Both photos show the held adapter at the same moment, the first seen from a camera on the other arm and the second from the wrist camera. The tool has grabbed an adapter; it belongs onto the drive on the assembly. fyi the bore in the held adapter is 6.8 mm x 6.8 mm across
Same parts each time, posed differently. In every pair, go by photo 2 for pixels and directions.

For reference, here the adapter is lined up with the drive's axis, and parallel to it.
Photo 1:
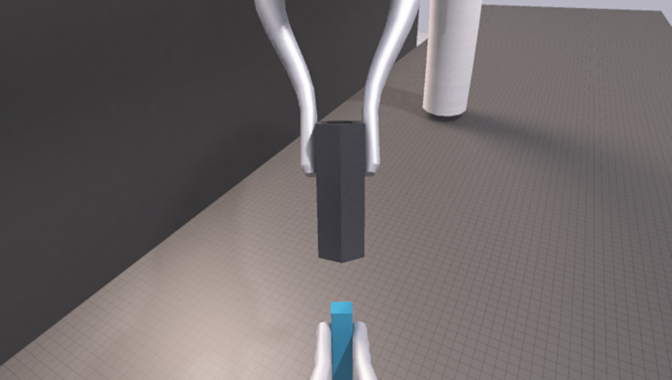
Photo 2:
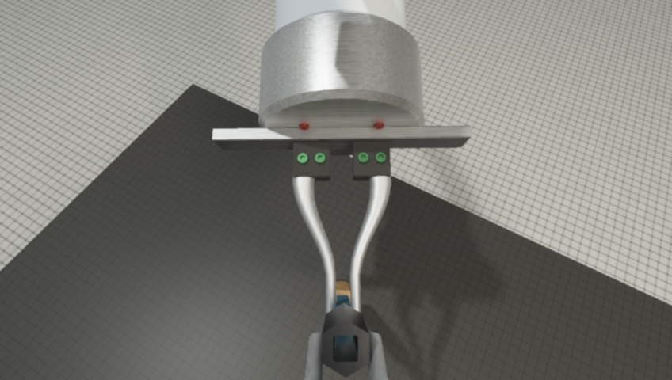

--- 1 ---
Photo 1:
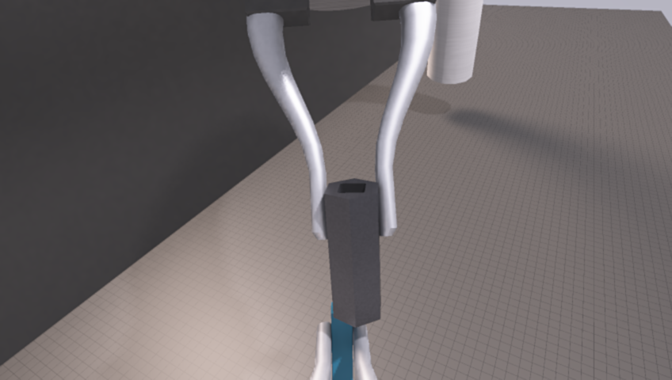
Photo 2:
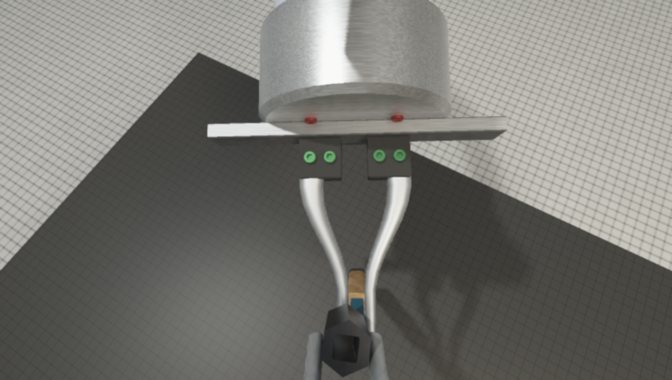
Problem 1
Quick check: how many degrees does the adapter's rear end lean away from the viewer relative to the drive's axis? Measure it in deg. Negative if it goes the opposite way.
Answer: -6

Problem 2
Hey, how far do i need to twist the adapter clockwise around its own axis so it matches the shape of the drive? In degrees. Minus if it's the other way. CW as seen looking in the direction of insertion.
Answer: -8
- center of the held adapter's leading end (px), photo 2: (344,323)
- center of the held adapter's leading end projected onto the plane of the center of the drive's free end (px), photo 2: (344,321)

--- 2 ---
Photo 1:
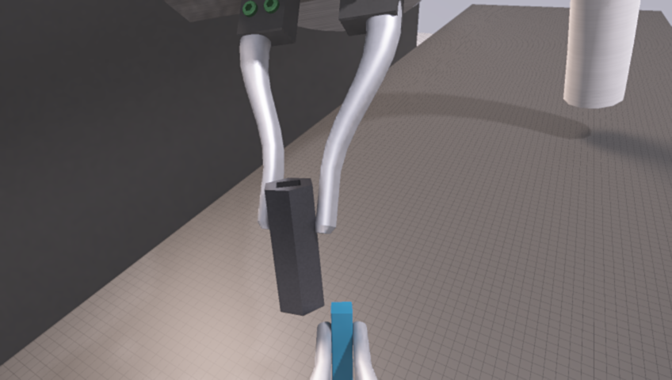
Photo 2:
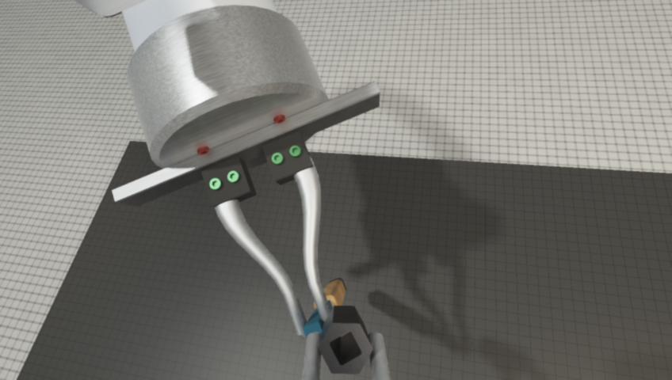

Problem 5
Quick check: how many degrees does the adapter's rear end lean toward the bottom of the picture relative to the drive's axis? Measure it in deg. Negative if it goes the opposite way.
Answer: -2

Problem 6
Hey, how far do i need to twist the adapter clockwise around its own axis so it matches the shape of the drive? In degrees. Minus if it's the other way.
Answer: 7
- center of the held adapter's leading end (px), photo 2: (344,323)
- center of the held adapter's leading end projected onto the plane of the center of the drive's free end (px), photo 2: (344,323)

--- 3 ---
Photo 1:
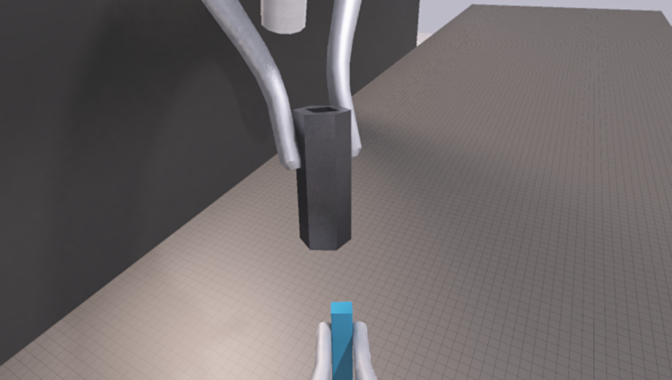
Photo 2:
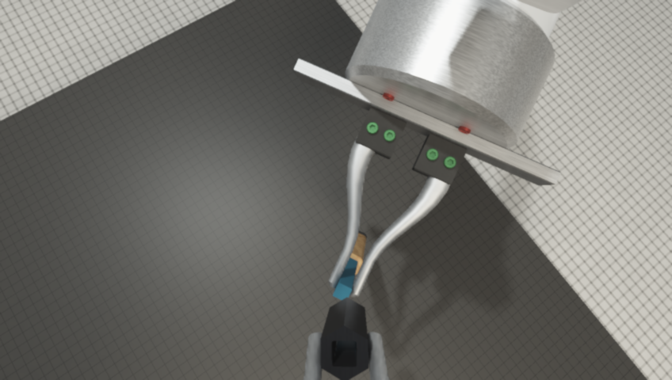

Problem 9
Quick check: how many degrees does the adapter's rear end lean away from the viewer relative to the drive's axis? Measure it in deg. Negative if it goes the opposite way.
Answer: -7

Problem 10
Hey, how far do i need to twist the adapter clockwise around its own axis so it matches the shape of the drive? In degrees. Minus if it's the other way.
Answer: 26
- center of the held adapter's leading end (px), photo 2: (347,317)
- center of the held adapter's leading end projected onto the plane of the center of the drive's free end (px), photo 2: (351,298)
